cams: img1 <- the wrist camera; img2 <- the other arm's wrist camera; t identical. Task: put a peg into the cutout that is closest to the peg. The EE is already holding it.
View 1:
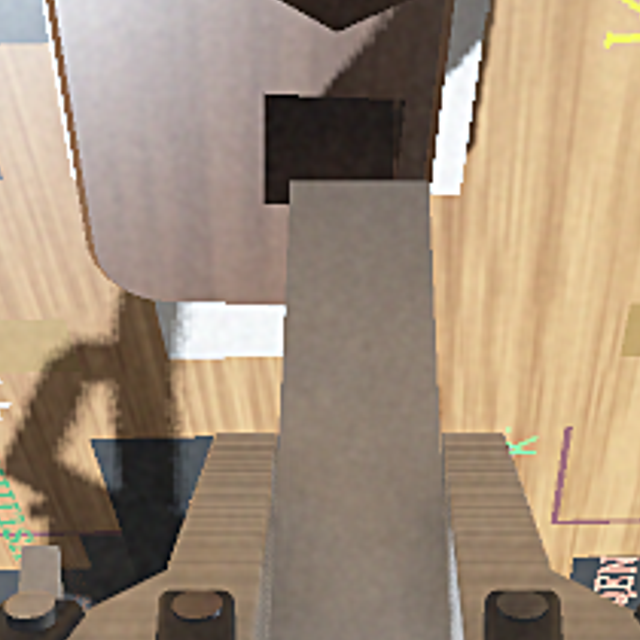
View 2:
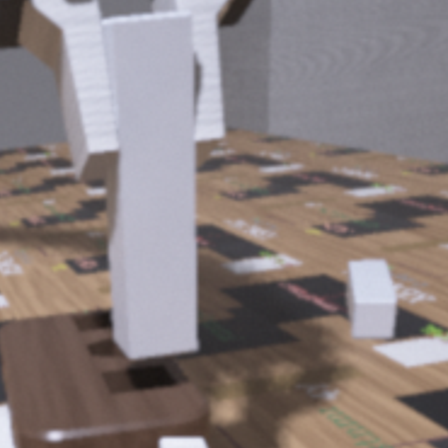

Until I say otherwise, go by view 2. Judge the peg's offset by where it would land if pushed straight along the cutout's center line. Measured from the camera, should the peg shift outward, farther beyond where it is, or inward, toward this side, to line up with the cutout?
Outward
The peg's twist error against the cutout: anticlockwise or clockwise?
The twist error is anticlockwise.
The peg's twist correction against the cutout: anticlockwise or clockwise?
The twist correction is clockwise.
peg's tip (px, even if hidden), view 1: (359, 229)
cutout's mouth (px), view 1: (331, 154)
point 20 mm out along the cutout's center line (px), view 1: (330, 250)
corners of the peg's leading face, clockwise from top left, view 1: (297, 181), (421, 181), (417, 272), (301, 272)
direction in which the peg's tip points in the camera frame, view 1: [0.00, -0.83, 0.56]
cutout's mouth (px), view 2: (138, 378)
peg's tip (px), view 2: (154, 347)
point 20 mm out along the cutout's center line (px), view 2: (135, 312)
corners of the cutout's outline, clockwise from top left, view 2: (99, 372), (163, 364), (179, 386), (110, 394)
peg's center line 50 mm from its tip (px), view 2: (147, 160)
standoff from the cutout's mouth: 10.6 mm
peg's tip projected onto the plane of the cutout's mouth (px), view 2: (155, 382)
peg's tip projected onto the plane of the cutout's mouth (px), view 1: (359, 179)
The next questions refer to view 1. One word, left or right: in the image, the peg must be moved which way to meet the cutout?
left
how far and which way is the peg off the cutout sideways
4.1 mm right
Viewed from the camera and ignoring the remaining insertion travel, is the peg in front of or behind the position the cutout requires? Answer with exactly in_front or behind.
behind
